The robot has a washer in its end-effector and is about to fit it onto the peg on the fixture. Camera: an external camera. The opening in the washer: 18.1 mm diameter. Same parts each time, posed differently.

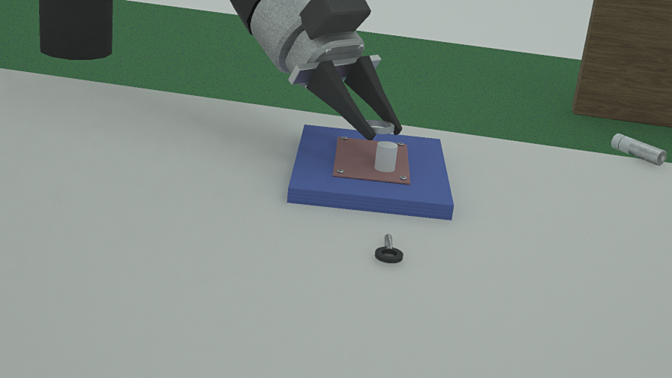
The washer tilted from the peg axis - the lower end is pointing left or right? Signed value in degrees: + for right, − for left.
1

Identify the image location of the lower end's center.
(377, 129)

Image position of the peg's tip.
(387, 144)

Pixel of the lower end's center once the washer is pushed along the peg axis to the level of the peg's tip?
(376, 139)

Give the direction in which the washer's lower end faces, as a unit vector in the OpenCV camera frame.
[-0.09, 0.94, 0.33]

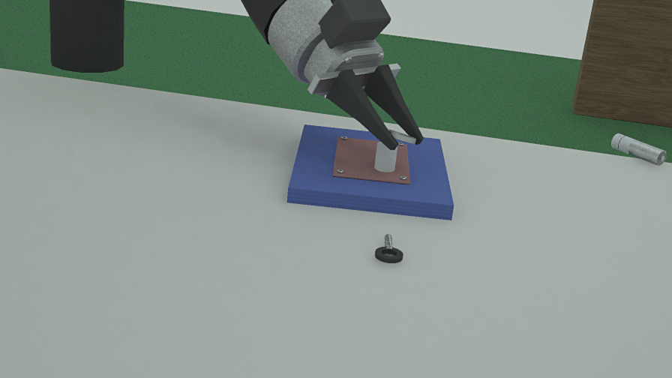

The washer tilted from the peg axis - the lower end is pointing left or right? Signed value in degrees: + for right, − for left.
-12

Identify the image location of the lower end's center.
(398, 138)

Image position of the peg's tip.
(387, 144)

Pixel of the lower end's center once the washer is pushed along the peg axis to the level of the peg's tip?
(397, 148)

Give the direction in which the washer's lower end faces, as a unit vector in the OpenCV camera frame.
[-0.32, 0.94, 0.14]

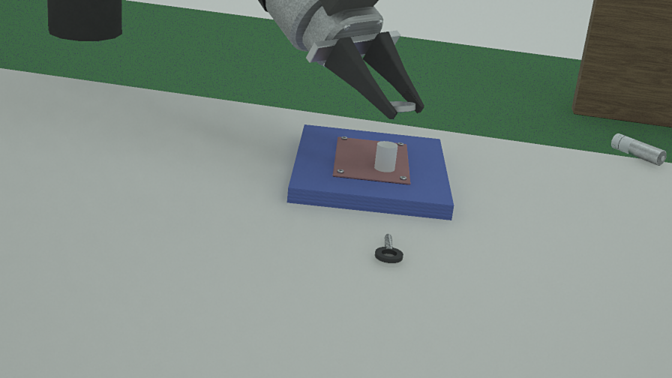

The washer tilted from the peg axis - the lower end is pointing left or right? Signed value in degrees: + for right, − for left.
7

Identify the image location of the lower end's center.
(398, 109)

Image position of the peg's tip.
(387, 144)

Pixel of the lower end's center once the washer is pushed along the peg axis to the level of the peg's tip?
(393, 147)

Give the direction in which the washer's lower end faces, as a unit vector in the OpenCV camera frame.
[0.01, 0.97, 0.24]

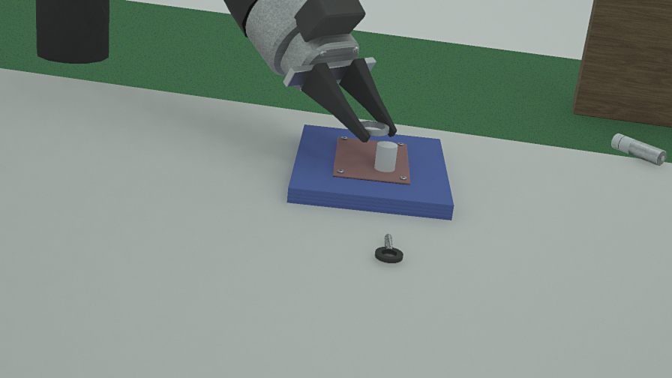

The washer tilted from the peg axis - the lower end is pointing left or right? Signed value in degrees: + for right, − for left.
0

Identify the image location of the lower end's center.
(372, 131)

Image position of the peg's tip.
(387, 144)

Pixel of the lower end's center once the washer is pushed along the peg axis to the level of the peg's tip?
(371, 139)

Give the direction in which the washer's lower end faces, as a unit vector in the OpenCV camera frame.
[-0.10, 0.93, 0.36]

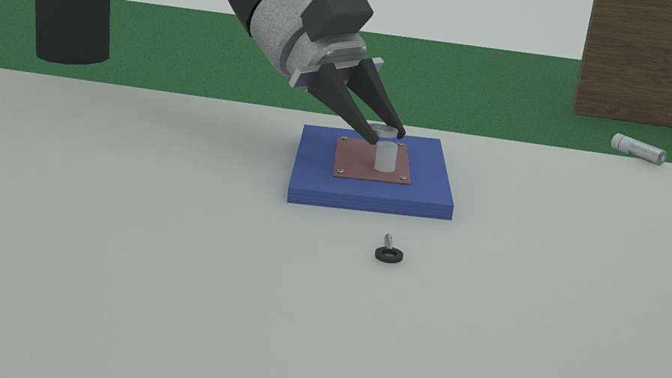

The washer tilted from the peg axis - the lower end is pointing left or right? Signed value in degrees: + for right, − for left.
-3

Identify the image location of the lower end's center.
(380, 133)

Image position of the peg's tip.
(387, 144)

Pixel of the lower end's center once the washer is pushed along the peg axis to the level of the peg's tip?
(378, 147)

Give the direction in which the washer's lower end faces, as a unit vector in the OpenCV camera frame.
[-0.16, 0.94, 0.30]

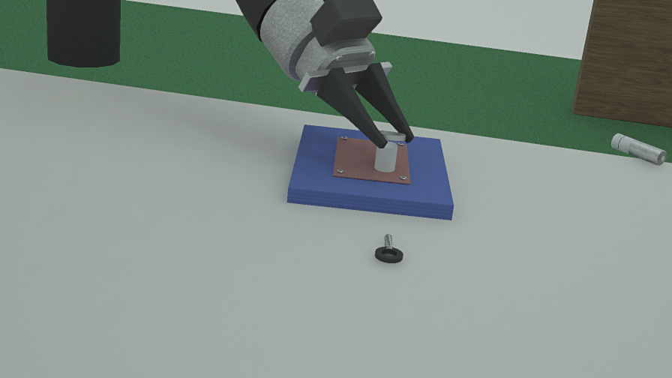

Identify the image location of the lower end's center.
(388, 138)

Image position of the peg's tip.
(387, 144)

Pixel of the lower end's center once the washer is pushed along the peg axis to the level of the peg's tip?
(387, 145)

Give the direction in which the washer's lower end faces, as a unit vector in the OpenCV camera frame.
[-0.11, 0.98, 0.18]

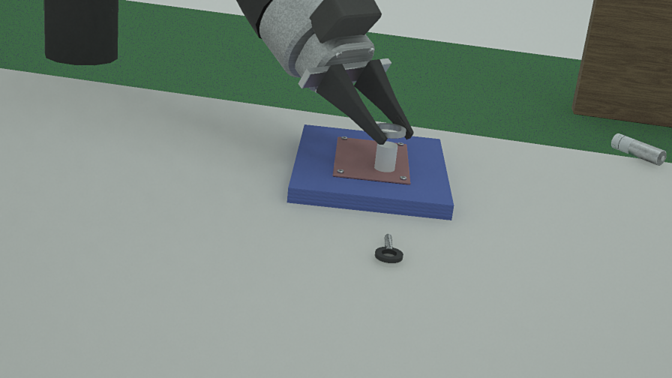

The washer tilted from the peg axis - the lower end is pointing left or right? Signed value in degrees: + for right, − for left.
0

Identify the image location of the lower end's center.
(389, 133)

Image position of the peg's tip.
(387, 144)

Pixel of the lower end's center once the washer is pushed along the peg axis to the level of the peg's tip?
(387, 144)

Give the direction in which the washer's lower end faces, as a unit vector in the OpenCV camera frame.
[-0.10, 0.93, 0.36]

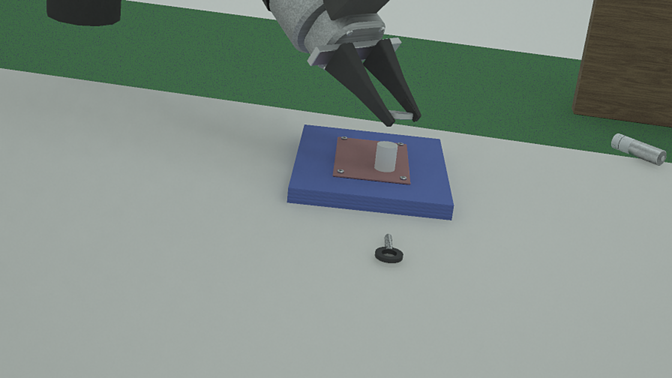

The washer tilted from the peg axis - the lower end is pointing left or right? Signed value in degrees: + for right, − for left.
2

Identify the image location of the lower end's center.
(395, 117)

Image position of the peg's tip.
(387, 144)

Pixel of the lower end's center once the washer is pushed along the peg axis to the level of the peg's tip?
(392, 145)

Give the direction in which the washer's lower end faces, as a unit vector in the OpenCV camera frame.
[-0.09, 0.98, 0.17]
